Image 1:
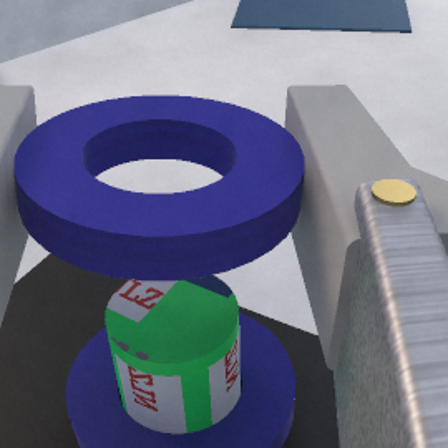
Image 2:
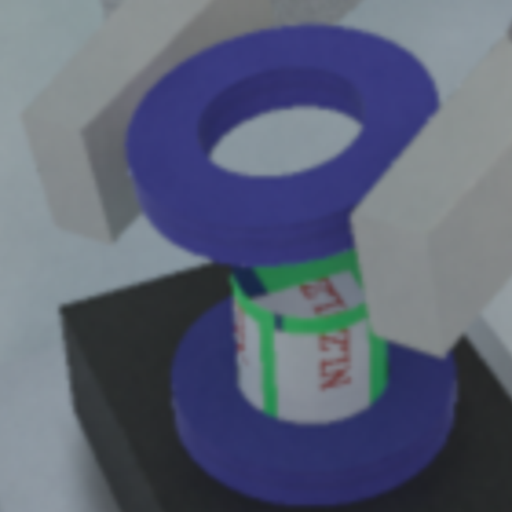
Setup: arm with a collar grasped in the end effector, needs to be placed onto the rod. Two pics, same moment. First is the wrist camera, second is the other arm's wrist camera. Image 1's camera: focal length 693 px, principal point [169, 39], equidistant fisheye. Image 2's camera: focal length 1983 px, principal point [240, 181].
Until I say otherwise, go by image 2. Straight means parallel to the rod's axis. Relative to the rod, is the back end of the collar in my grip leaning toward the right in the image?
No

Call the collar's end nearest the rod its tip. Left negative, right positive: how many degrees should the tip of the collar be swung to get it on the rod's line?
-7°

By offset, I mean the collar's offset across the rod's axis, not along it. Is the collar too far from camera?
No

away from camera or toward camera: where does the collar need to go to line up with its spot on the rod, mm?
away from camera, 3.1 mm

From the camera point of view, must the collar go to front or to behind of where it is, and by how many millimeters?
To behind, 3.1 mm

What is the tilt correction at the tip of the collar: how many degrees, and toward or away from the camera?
3° toward the camera

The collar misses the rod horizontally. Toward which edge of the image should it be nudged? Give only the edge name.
right

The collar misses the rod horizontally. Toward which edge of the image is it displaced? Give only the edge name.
left
